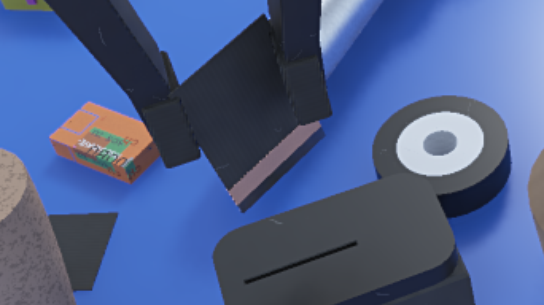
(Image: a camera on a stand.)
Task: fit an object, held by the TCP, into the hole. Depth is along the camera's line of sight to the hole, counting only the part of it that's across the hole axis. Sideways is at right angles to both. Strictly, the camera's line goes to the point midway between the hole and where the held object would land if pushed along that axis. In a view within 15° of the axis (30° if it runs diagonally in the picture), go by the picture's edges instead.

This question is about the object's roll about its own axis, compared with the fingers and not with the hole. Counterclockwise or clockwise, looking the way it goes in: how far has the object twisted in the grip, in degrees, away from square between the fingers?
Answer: counterclockwise, 28 degrees

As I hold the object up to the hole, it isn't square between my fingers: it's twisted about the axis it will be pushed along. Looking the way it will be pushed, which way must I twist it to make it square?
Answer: Clockwise

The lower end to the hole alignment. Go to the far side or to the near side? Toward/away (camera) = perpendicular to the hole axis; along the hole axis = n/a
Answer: Near side

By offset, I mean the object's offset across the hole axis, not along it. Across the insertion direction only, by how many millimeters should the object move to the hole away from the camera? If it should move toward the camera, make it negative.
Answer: -10.8 mm

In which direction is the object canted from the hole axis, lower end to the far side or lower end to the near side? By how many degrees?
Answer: 4° to the far side

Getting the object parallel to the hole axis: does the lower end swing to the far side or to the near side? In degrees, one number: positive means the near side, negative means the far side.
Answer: 4

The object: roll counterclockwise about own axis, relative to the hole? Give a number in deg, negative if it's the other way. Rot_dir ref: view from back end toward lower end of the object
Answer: 28

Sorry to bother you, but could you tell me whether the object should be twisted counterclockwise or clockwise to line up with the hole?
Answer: Clockwise

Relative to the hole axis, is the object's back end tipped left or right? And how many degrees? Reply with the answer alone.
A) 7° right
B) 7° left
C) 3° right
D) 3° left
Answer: B

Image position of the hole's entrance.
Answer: x=301, y=262

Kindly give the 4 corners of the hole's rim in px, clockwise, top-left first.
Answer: x=244, y=280, x=355, y=240, x=357, y=244, x=245, y=283

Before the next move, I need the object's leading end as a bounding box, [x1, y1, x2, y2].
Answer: [242, 135, 324, 212]

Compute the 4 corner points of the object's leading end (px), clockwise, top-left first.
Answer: x=242, y=211, x=322, y=135, x=324, y=136, x=244, y=212

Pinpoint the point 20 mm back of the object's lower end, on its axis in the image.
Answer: x=257, y=125

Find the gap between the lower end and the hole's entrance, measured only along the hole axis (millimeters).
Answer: 21.4

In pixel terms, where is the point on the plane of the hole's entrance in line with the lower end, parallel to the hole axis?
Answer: x=302, y=228

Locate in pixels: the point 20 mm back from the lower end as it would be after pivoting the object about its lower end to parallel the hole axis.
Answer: x=266, y=117
